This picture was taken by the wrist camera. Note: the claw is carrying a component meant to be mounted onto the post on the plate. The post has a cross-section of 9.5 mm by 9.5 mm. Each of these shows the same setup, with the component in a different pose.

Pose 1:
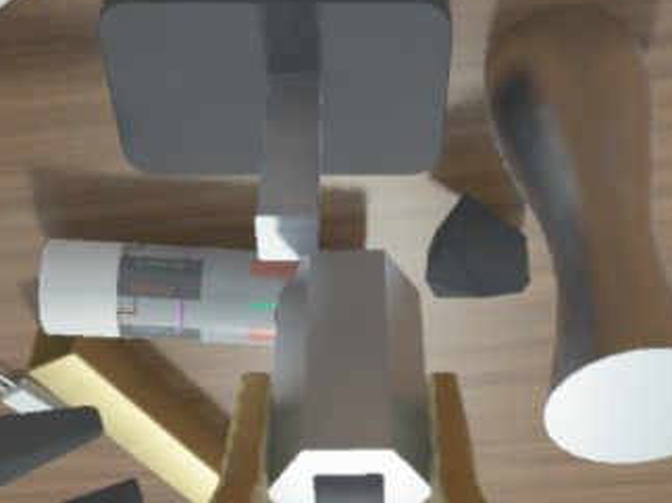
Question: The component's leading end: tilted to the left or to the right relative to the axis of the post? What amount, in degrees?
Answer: 0°
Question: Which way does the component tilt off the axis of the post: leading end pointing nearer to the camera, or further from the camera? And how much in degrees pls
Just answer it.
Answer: 0°
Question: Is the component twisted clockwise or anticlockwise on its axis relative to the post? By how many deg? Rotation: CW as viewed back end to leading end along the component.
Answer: 2° anticlockwise
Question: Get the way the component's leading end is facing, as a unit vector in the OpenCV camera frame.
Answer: [0.00, -0.75, 0.66]
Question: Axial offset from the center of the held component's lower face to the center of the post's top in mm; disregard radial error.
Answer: 6.2 mm

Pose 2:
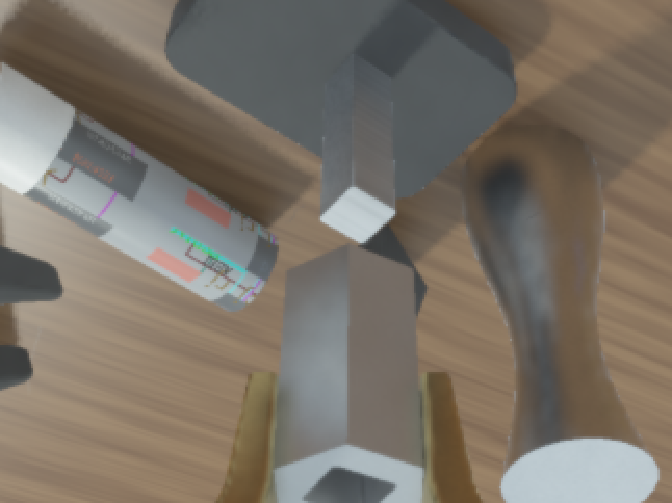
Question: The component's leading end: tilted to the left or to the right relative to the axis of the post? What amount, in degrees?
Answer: 0°
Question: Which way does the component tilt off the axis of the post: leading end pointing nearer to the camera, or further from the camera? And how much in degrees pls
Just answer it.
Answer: 0°
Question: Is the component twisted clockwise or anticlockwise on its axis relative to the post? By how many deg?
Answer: 9° anticlockwise
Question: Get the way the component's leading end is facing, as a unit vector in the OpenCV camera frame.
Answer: [0.01, -0.75, 0.67]
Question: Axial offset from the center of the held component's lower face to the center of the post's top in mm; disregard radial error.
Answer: 16.4 mm

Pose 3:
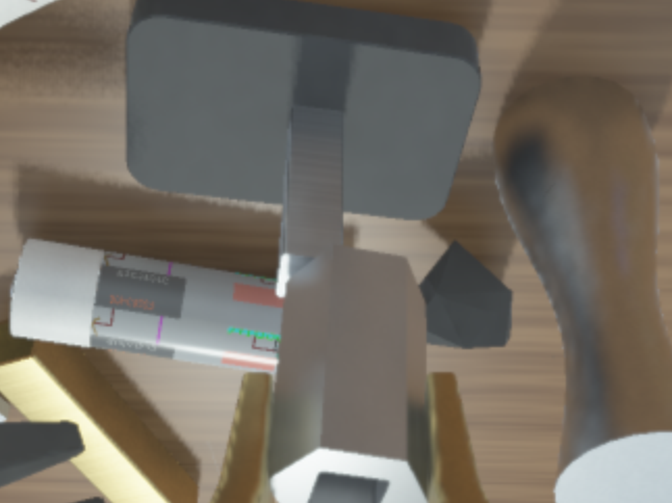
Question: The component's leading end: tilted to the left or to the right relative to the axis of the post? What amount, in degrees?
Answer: 2° right
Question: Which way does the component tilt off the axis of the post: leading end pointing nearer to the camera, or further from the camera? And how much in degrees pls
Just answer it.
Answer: 2° nearer
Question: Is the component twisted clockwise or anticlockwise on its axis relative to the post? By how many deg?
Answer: 3° clockwise
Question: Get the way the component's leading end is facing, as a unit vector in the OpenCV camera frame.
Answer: [0.04, -0.76, 0.65]
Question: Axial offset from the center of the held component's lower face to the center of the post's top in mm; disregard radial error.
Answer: 0.8 mm

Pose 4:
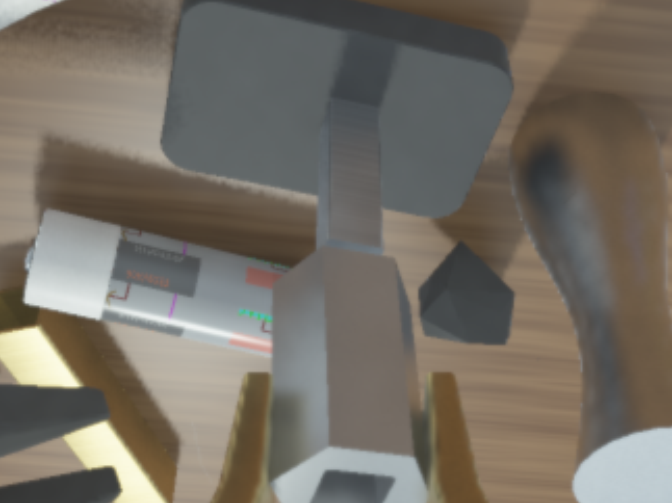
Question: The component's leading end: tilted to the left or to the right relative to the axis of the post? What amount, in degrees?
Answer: 2° left
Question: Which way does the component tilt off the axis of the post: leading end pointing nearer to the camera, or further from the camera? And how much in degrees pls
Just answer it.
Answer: 0°
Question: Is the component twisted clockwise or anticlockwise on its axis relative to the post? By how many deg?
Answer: 0°
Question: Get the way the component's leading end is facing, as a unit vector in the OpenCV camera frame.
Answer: [-0.04, -0.75, 0.66]
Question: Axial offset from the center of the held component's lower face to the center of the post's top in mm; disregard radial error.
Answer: 7.5 mm

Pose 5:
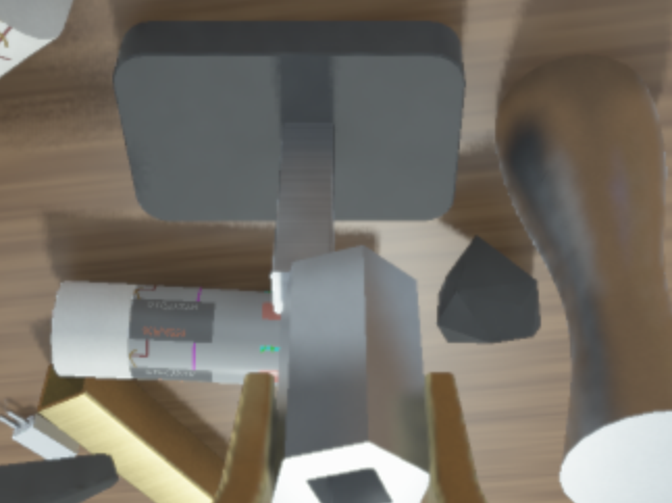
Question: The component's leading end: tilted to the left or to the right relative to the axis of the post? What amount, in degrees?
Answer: 1° left
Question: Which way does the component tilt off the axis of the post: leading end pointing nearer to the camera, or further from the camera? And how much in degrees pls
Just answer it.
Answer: 0°
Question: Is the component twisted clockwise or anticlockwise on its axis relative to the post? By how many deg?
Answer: 18° anticlockwise
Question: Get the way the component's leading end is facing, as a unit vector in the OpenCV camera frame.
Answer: [-0.01, -0.74, 0.68]
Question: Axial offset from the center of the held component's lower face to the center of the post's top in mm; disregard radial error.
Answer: 0.5 mm

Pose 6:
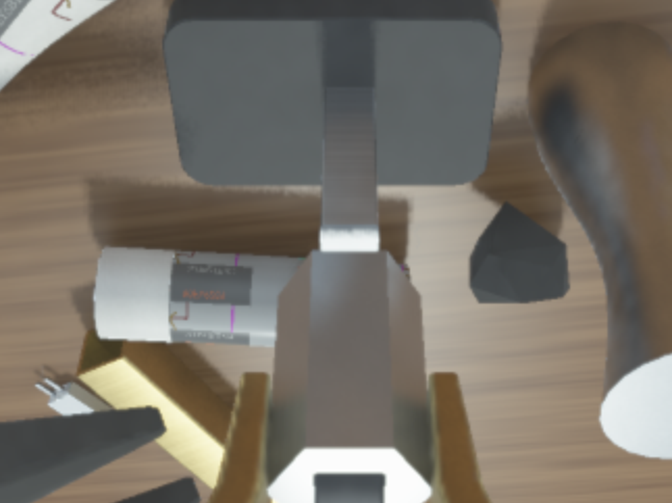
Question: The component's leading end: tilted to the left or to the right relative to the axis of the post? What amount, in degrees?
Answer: 0°
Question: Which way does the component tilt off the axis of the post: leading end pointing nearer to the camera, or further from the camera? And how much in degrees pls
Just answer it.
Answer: 0°
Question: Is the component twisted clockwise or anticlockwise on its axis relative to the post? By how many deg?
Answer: 0°
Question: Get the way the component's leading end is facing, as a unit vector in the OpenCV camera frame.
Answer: [0.00, -0.74, 0.67]
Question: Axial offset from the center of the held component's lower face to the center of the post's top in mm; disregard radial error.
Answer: 11.2 mm

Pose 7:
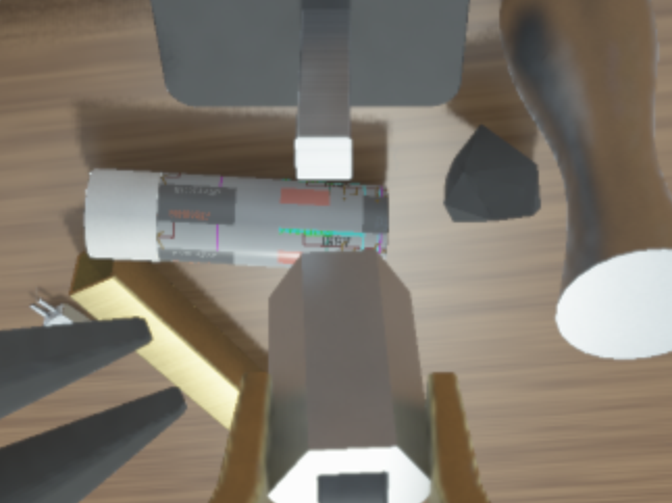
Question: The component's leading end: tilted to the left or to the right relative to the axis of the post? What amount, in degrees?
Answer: 3° left
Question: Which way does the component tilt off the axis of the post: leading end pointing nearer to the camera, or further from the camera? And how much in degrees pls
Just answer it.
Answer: 3° further
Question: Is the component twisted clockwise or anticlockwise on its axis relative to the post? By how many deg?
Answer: 0°
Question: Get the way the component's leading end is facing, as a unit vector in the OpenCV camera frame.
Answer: [-0.06, -0.74, 0.67]
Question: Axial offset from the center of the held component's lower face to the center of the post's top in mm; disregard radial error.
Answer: 28.9 mm

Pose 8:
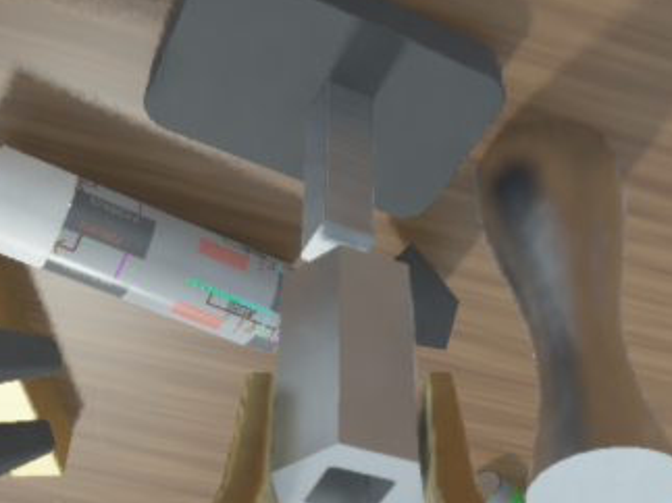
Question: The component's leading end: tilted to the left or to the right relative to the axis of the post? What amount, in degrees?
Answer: 0°
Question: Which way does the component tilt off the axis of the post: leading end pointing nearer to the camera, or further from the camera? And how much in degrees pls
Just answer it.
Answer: 0°
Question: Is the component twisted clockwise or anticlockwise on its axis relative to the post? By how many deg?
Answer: 4° anticlockwise
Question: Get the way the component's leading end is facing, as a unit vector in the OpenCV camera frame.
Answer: [0.00, -0.74, 0.67]
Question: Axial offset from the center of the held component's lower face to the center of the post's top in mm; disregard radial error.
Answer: 9.5 mm
